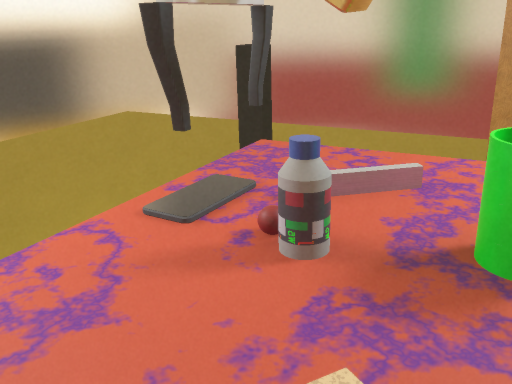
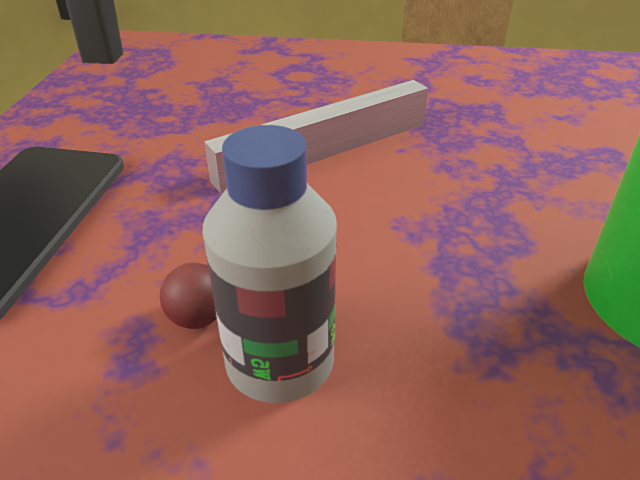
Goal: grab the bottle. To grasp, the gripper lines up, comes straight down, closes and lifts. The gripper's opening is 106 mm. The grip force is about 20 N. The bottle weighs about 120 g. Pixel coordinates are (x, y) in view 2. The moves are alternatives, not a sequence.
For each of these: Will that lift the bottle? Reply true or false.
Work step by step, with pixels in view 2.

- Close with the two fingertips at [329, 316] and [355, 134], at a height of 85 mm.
Way in: clear.
Between the pads: nothing. They close 4 mm to the side of it.
Answer: false

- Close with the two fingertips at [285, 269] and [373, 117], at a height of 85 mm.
Way in: clear.
The fingers overlap it by 24 mm from their tips.
They meet a corner or a slope.
That's too steep for friction to hold.
Answer: false
